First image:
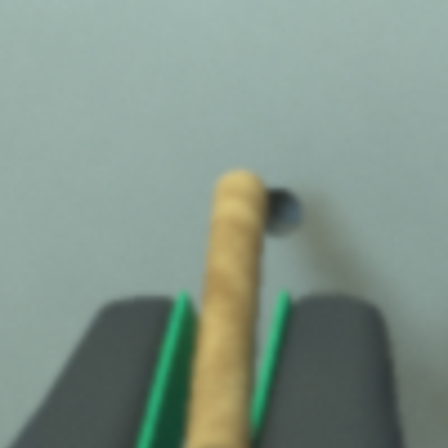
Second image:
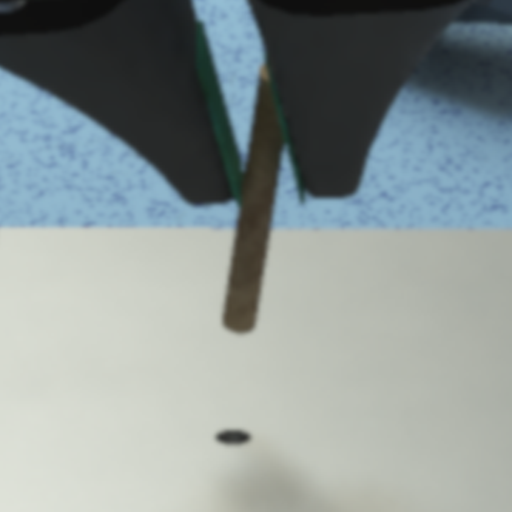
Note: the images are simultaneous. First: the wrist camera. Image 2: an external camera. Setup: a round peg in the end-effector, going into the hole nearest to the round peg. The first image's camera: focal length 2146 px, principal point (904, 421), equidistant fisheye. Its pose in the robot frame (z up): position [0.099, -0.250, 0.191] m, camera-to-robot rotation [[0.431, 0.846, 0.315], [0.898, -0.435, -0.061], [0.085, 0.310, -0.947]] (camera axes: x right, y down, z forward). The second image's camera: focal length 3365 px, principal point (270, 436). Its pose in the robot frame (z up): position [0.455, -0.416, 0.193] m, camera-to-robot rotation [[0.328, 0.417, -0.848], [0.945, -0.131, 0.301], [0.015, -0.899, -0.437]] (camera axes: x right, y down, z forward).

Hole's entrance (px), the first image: (277, 213)
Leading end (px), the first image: (240, 195)
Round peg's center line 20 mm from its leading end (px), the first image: (228, 330)
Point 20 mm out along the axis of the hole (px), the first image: (225, 271)
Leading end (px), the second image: (238, 322)
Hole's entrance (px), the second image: (233, 437)
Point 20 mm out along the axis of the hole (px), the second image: (234, 282)
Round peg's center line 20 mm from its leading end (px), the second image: (259, 190)
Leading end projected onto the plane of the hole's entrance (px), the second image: (237, 421)
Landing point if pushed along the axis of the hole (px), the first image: (273, 162)
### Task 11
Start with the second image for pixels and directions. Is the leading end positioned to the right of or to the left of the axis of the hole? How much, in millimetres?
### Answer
0.5 mm right
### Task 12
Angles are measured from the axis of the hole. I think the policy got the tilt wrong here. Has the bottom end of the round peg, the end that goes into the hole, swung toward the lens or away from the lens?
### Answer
away
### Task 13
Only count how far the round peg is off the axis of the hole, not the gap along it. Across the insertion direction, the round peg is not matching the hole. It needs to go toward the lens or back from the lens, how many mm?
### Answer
Toward the lens, 4.3 mm.
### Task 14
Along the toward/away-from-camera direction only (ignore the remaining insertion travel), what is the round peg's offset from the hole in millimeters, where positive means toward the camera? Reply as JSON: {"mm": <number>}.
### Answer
{"mm": -4.3}
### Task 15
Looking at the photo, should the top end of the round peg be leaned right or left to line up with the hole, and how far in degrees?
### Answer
Left, 6°
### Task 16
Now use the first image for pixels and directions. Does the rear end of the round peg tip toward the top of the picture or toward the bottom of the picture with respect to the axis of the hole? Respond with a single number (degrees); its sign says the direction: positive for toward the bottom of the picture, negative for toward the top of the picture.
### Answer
16
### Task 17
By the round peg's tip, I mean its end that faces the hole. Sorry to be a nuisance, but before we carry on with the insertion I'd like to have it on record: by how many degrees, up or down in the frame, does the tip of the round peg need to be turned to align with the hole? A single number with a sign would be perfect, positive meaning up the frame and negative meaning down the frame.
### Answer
-16°
